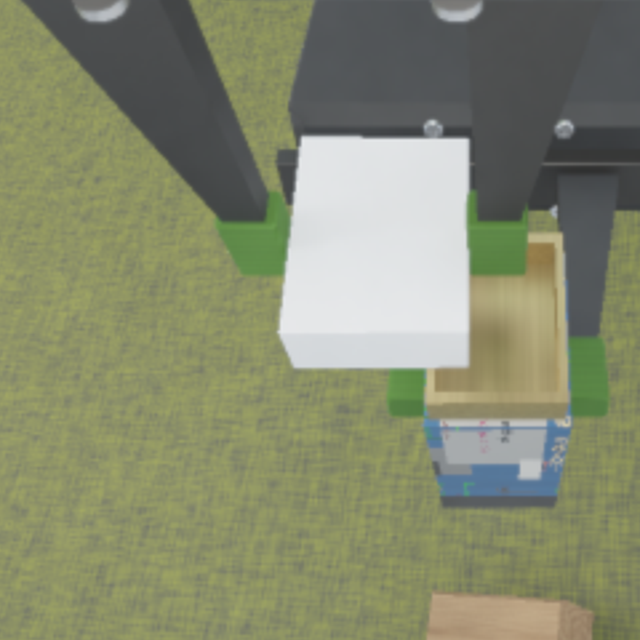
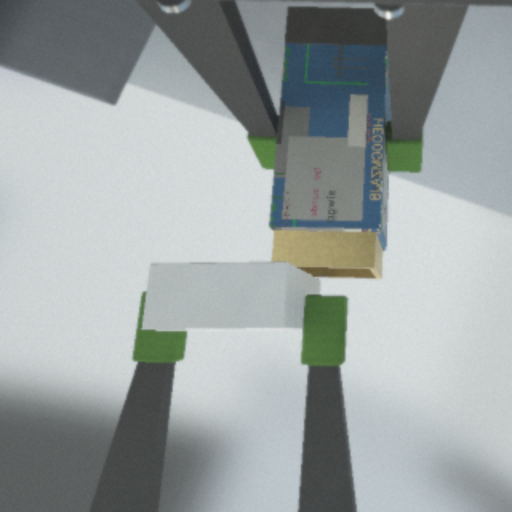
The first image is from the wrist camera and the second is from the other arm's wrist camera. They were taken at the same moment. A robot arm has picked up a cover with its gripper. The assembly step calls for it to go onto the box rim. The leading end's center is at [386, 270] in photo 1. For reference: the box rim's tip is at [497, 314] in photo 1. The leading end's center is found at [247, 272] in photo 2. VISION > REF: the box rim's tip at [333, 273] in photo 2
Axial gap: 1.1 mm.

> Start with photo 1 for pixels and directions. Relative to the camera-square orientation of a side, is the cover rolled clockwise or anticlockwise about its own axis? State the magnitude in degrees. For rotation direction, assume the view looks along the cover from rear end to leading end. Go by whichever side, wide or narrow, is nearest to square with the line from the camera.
clockwise, 11°

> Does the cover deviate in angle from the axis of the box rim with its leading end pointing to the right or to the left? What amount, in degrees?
left, 2°

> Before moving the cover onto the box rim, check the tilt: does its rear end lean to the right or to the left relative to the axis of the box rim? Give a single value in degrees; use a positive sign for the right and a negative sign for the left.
2

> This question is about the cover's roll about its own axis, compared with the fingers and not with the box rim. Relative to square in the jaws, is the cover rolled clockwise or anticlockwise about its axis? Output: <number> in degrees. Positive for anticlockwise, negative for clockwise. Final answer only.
1

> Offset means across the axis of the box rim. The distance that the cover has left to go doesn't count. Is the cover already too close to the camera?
No

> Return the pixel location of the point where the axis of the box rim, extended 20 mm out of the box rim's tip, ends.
[496, 260]

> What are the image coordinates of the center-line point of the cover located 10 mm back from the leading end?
[382, 242]

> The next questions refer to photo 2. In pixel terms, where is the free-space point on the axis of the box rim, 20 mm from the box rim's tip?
[328, 349]

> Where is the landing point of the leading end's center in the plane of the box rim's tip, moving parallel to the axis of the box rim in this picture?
[248, 268]

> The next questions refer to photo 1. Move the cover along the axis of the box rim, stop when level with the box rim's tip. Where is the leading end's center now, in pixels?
[387, 273]

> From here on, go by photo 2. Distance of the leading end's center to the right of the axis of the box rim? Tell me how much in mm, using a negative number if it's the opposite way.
-22

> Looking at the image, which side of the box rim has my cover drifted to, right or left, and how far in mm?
Left, 22 mm
